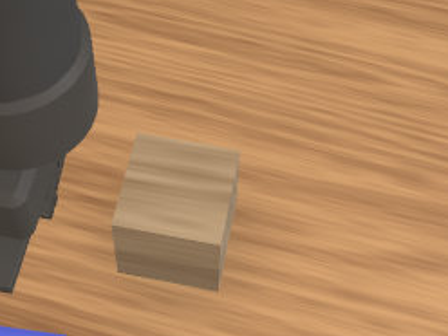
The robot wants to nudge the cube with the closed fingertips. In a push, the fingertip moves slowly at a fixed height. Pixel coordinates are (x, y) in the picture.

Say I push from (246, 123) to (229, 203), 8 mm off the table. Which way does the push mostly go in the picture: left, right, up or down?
down

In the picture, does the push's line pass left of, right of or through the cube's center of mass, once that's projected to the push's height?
Right of it

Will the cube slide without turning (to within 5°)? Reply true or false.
false
